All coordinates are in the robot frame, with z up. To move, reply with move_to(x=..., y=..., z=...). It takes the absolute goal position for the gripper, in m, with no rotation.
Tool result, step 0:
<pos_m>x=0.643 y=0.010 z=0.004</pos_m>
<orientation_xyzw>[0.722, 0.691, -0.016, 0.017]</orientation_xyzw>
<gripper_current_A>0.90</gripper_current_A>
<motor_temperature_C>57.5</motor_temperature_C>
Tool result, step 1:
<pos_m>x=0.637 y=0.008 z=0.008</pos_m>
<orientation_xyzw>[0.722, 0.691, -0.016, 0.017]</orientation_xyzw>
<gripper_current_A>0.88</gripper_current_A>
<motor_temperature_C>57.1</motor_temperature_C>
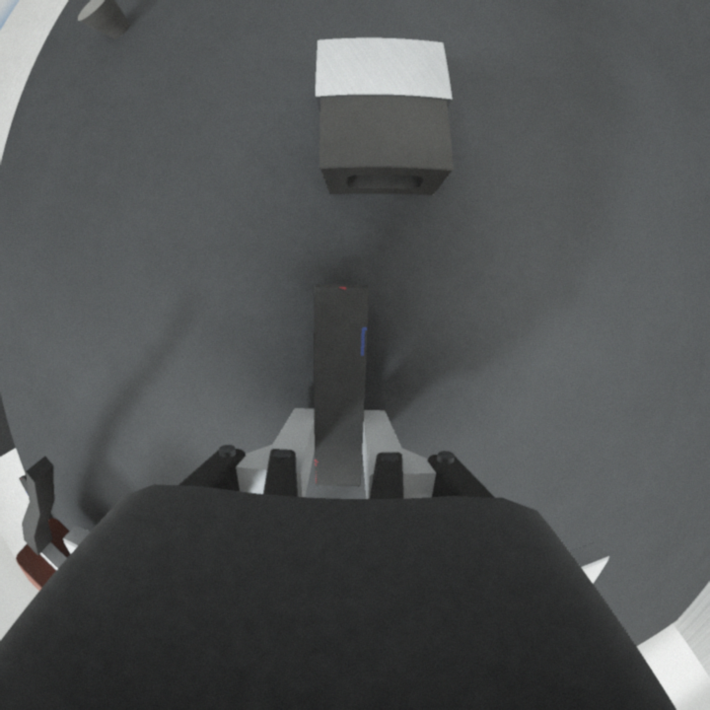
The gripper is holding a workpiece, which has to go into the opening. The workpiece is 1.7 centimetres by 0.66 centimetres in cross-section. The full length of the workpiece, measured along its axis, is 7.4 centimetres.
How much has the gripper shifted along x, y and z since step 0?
x=-0.006 y=-0.002 z=0.004
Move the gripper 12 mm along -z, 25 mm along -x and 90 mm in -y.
move_to(x=0.612, y=-0.082, z=-0.004)
